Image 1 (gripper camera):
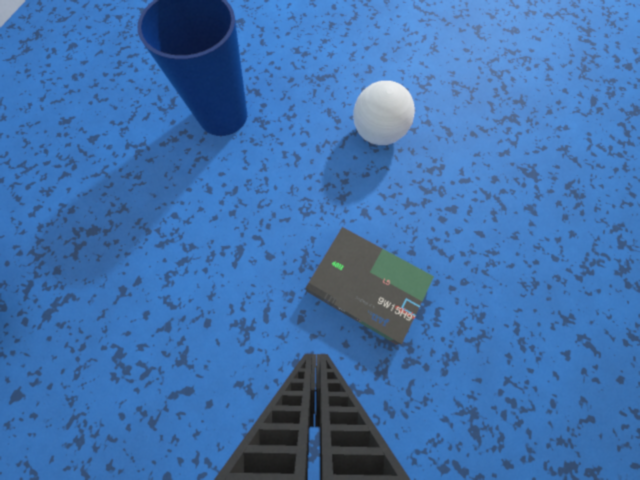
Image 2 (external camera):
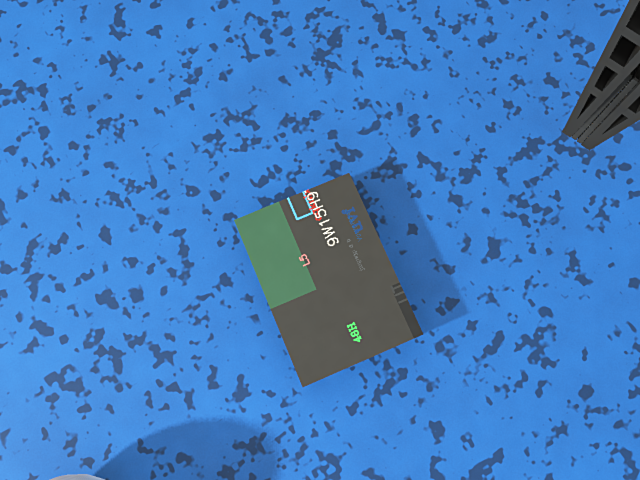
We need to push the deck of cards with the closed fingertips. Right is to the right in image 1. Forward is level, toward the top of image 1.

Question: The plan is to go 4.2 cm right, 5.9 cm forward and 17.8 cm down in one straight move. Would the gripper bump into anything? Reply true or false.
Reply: true
